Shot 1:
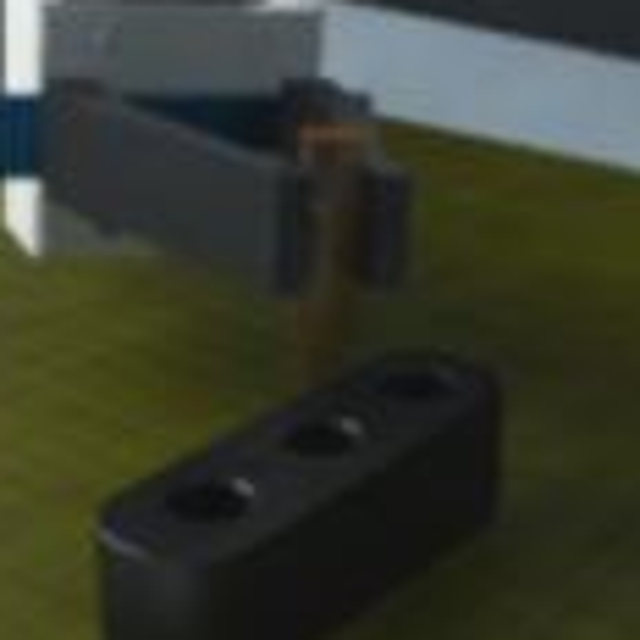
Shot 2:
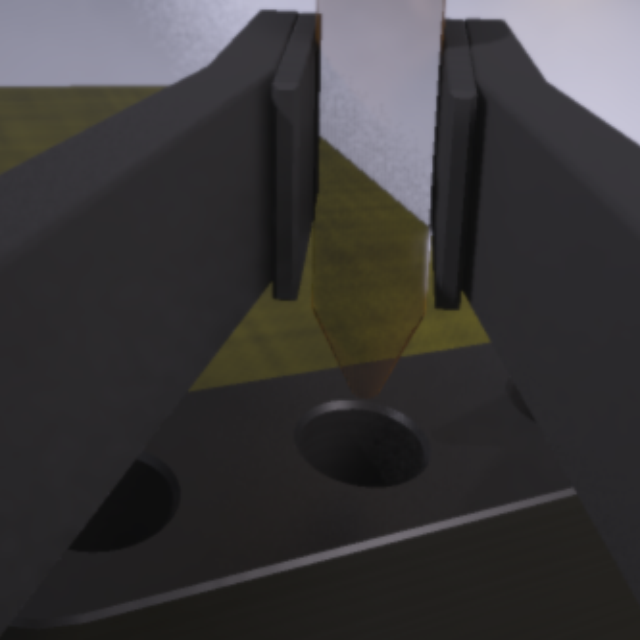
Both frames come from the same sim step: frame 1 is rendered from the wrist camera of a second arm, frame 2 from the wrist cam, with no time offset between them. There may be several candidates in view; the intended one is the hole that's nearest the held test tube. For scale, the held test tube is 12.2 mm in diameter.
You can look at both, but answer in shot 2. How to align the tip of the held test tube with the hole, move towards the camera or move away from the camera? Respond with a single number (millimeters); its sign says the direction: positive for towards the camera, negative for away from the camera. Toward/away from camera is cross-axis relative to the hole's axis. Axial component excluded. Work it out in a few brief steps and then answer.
Shot 2: leading end at [365, 390], hole at [362, 441]
Shot 1: leading end at [319, 390], hole at [320, 437]
Let g be the gap along the axis, d the offset away from shot 2's camera, and s the offset to the right in shot 2
s ≈ -0.6 mm
In shot 2 it looks 5.3 mm out along the axis: 0.81 g + 0.58 d = 5.3
In shot 1 it looks 8.5 mm out along the axis: 0.89 g - 0.43 d - 0.14 s = 8.5
Solving: g = 8.3 mm, d = -2.4 mm
=> -2.4

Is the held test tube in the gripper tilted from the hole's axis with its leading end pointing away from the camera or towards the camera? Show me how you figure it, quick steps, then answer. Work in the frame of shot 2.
If it were straight, the held test tube would be seen about 57° from end-on
It's seen about 53° from end-on
Its top leans 57 - 53 = 4° towards the camera, so its leading end points away from the camera
=> away
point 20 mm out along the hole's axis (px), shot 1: [320, 336]
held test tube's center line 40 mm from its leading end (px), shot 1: [332, 174]
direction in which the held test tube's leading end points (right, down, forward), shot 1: [-0.05, 0.96, 0.27]
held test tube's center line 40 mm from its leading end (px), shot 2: [379, 44]
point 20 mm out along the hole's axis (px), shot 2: [386, 285]
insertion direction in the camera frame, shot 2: [-0.13, 0.95, 0.28]
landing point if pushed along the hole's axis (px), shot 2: [355, 453]
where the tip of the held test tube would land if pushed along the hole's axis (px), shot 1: [319, 431]
